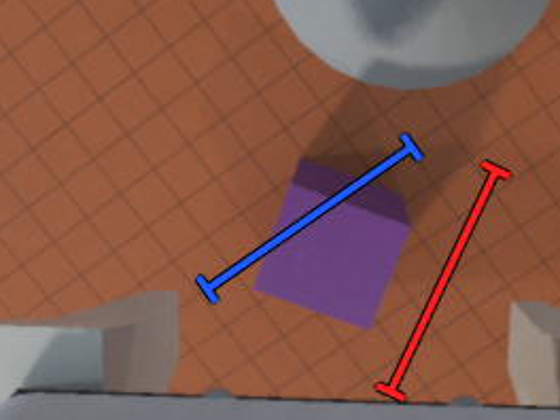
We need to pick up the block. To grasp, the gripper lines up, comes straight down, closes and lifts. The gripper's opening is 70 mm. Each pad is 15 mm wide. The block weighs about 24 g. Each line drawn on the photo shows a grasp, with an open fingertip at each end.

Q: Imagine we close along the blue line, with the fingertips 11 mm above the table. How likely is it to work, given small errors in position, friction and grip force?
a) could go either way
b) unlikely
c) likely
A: c
